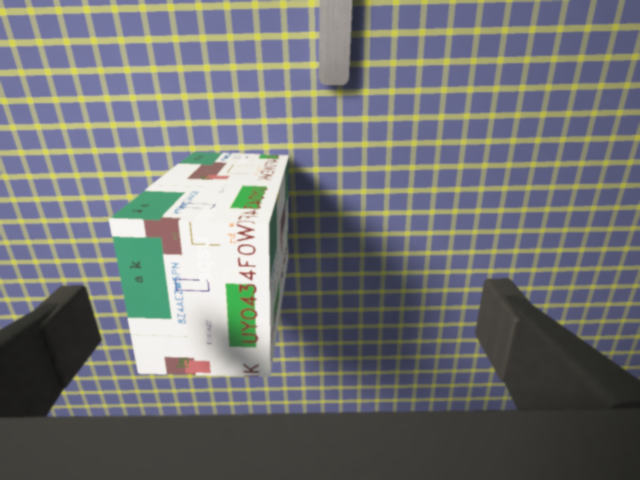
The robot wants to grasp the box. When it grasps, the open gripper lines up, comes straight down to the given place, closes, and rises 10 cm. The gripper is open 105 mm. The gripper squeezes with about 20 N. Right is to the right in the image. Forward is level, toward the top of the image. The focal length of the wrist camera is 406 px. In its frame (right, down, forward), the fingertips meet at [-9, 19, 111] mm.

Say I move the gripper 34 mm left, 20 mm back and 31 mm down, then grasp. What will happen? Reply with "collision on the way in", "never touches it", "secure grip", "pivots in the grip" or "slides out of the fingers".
secure grip

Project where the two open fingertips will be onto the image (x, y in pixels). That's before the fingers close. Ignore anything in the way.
[58, 309] and [346, 304]

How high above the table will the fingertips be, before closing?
92 mm

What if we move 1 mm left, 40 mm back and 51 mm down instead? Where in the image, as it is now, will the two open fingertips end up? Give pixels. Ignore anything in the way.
[174, 323] and [419, 319]

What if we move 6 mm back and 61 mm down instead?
[173, 240] and [424, 236]

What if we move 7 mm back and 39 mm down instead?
[152, 267] and [437, 262]
